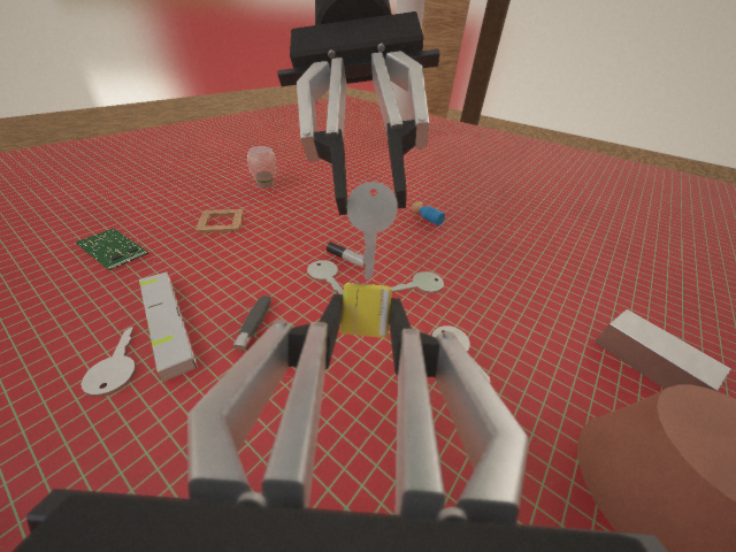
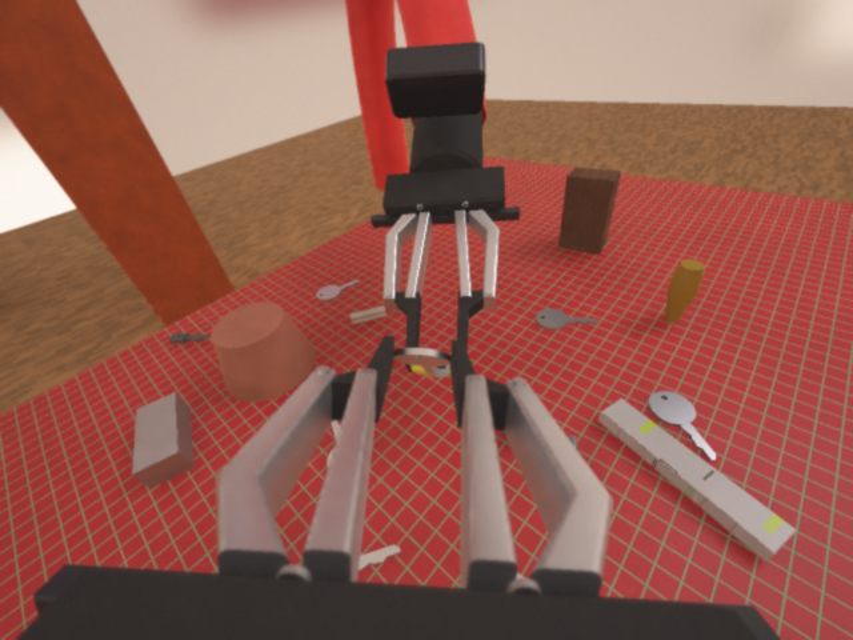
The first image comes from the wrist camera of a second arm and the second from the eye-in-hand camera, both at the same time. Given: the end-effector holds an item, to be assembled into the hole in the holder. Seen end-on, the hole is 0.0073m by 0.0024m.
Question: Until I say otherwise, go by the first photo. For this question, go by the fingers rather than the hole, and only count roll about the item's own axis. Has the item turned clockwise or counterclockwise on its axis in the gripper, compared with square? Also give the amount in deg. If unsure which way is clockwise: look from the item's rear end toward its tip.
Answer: Clockwise, 2°
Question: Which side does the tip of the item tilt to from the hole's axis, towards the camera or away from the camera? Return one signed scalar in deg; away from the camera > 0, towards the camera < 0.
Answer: +6
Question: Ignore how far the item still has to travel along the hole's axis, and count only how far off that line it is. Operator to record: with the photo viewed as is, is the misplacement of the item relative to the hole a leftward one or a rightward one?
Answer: Rightward
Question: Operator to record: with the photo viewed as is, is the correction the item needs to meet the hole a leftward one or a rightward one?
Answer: Leftward
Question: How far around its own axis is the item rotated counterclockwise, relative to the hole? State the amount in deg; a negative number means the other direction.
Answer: +1
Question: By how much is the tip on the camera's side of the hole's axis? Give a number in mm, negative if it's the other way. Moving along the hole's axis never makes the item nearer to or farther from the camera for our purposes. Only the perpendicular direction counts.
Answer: -3.6
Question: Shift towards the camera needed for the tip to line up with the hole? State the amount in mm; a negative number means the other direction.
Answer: +3.6
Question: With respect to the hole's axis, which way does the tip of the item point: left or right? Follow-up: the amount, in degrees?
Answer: 0°
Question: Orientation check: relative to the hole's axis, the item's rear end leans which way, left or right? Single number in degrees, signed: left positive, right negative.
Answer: 0
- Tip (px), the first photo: [366, 278]
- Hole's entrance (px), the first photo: [360, 283]
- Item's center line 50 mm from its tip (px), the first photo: [373, 187]
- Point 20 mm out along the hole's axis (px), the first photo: [363, 247]
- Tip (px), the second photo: [433, 372]
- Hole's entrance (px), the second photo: [439, 366]
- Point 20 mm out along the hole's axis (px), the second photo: [434, 363]
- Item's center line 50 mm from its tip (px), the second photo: [418, 352]
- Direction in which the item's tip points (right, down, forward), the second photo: [0.17, 0.31, 0.93]
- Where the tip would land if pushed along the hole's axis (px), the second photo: [434, 372]
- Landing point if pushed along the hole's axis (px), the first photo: [366, 284]
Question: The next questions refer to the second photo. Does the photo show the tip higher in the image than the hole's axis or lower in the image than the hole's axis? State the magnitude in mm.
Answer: Lower, 3.6 mm
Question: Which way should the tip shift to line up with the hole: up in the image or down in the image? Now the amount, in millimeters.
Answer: Up, 3.6 mm
